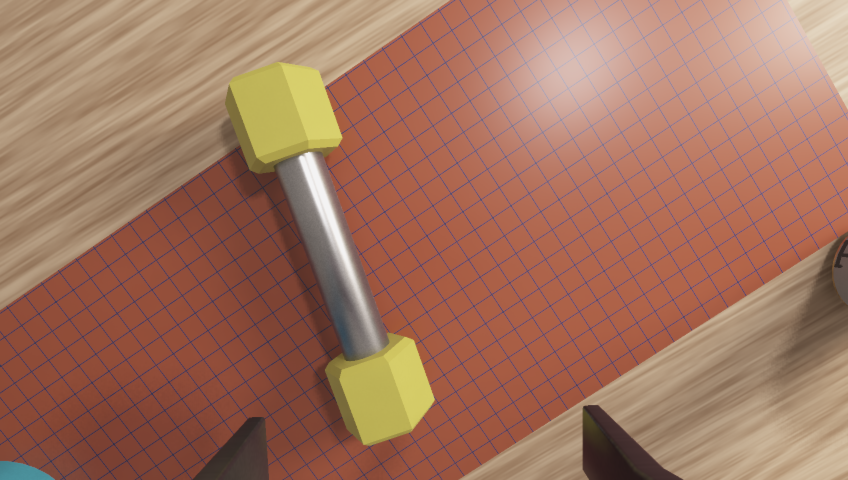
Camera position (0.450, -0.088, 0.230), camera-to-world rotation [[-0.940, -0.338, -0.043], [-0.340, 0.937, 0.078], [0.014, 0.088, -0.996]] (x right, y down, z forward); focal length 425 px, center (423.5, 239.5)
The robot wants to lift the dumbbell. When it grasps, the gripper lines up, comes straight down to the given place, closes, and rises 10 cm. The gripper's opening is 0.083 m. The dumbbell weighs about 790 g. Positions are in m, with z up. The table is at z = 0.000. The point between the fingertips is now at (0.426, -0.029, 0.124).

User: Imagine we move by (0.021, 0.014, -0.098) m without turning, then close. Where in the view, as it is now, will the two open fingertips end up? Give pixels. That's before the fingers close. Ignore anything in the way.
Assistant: (287, 347) and (456, 341)

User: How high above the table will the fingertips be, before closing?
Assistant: 0.026 m

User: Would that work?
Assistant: No
